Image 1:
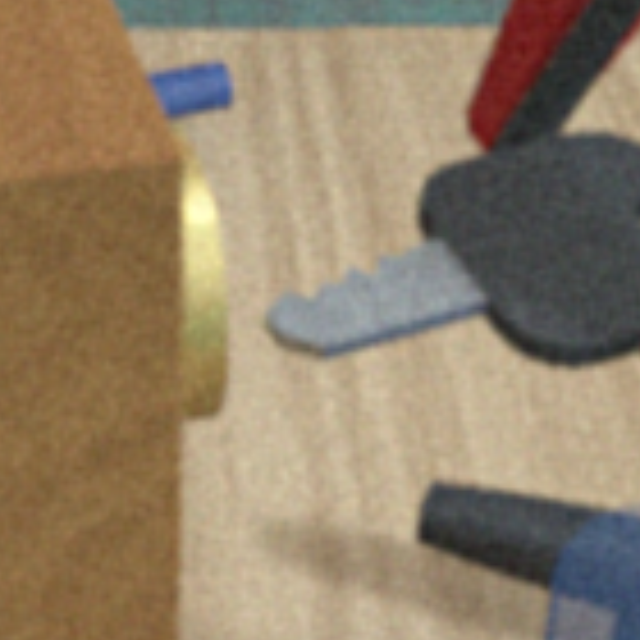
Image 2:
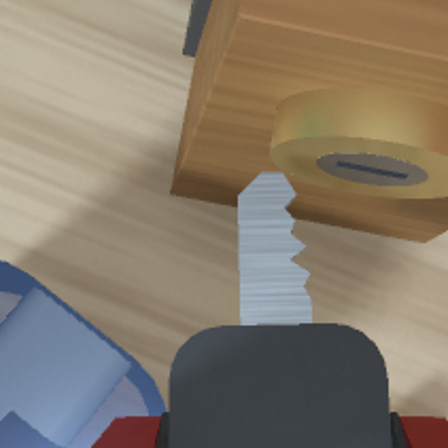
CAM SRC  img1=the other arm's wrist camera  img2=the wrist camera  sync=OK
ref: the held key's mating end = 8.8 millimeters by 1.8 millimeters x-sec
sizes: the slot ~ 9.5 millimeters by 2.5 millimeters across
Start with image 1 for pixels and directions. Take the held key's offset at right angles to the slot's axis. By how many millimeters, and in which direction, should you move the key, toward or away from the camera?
12.1 mm away from the camera
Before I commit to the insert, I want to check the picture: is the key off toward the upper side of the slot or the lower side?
It's off toward the lower side in the picture.
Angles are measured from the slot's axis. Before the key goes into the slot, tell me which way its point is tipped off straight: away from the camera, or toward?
Toward
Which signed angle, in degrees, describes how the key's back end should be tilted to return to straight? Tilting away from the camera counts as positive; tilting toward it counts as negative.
-8.4°
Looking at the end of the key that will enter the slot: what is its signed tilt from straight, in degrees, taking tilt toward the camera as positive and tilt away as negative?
8.4°
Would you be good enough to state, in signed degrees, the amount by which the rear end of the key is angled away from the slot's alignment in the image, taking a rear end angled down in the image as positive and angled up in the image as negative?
-6.7°
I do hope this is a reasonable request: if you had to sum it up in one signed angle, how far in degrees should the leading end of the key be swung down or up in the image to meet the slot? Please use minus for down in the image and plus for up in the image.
+6.7°
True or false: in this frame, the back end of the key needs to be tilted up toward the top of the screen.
False
